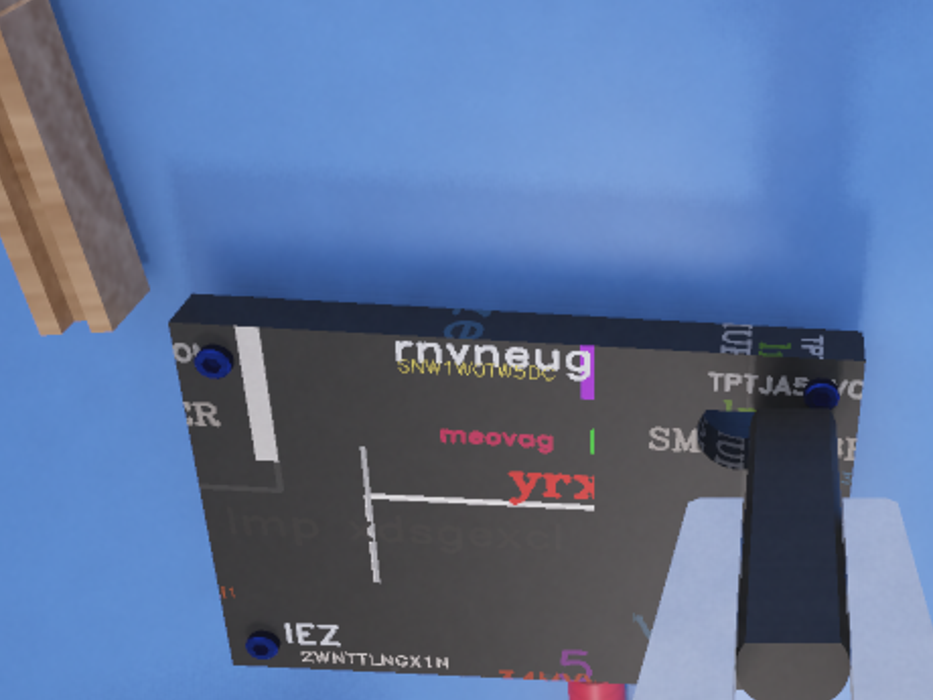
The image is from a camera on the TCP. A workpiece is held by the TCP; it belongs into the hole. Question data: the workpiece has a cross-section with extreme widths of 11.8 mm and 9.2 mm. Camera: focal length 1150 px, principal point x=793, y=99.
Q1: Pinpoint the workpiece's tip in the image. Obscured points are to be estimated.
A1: x=793, y=429
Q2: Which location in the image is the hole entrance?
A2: x=742, y=434
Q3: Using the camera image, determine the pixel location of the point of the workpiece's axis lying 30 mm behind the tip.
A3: x=793, y=595
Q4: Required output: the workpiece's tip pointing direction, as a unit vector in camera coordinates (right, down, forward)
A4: [0.00, -0.34, 0.94]
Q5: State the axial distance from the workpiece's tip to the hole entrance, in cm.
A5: 0.21 cm
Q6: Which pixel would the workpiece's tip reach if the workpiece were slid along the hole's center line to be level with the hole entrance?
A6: x=793, y=419
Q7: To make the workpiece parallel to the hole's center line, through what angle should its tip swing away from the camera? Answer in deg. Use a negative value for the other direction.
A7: -5
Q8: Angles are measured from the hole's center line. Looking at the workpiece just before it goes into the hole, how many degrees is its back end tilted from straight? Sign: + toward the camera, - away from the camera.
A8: +5°
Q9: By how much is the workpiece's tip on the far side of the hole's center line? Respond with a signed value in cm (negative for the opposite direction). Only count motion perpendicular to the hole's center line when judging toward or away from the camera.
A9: -0.28
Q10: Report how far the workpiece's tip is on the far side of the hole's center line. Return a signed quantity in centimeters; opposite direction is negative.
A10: -0.28
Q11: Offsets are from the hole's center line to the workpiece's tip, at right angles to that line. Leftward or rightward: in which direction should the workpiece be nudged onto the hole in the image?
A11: Leftward
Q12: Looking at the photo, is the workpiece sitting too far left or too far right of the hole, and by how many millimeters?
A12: Too far right, 6.8 mm
